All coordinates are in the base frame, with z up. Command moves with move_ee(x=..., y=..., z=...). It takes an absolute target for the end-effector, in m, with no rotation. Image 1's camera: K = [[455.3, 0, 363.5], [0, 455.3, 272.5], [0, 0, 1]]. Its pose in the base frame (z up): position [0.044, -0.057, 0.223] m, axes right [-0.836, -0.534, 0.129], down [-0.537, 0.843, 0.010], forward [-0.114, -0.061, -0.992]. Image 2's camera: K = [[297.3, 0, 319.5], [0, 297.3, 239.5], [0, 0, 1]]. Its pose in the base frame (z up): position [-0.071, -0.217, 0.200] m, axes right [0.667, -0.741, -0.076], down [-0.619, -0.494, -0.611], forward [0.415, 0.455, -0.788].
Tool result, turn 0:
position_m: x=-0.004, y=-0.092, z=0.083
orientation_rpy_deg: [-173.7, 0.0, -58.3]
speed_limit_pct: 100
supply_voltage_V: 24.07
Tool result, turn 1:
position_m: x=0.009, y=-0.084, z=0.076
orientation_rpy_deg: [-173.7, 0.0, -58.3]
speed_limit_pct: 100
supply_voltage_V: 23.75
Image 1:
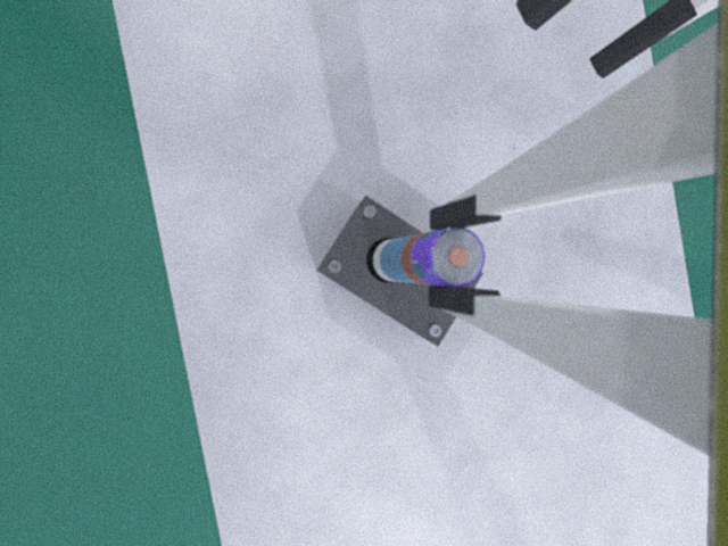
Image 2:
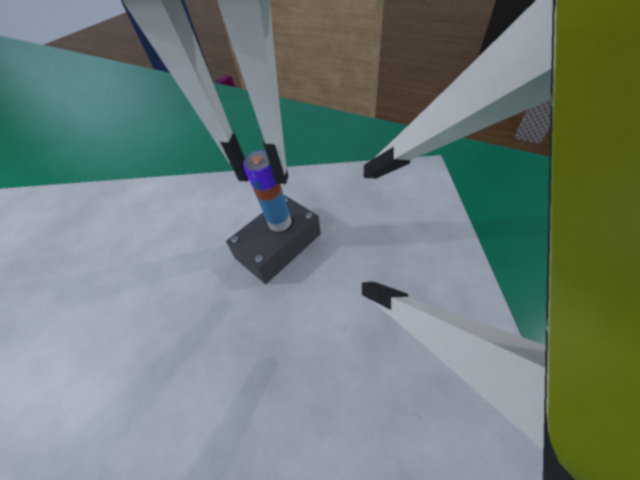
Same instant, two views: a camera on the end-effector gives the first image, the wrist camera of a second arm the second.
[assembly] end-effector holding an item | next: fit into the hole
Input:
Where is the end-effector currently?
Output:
x=0.009, y=-0.084, z=0.076
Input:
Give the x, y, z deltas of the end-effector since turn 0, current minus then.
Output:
x=0.013, y=0.008, z=-0.007
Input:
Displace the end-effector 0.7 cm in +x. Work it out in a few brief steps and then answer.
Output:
Now at x=0.009, y=-0.084, z=0.076
Move by x=0.007, y=0.000, z=0.000
x: 0.009 + 0.007 = 0.016
y: -0.084 + 0.000 = -0.084
z: 0.076 + 0.000 = 0.076
Answer: move_ee(x=0.016, y=-0.084, z=0.076)
